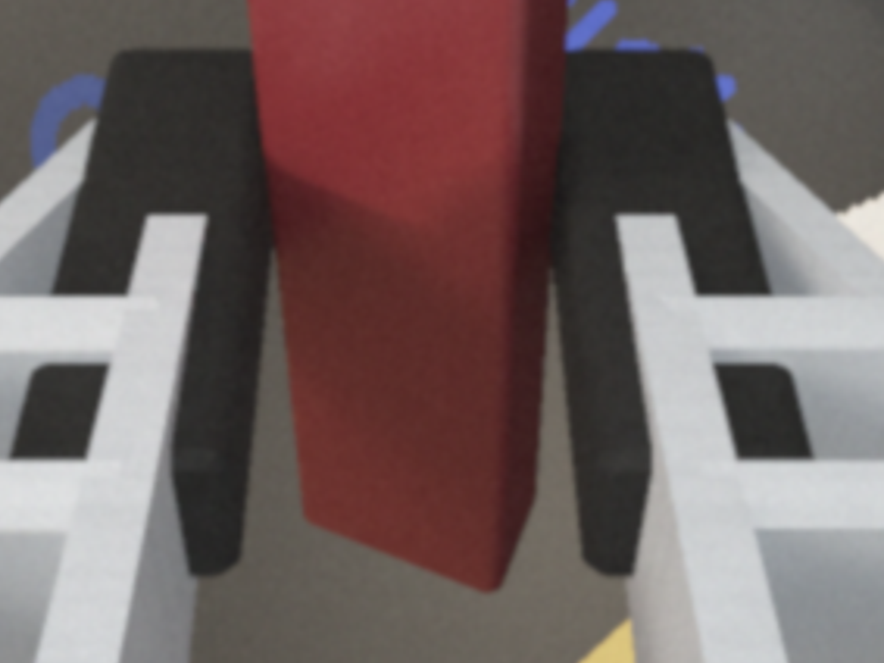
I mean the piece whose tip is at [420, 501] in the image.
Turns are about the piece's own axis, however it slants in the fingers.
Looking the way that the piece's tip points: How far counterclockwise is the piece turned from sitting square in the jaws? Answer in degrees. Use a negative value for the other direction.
-23

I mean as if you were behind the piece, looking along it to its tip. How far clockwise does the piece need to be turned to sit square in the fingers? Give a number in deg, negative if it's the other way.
-23

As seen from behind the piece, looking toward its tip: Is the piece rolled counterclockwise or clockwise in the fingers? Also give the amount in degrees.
23° clockwise
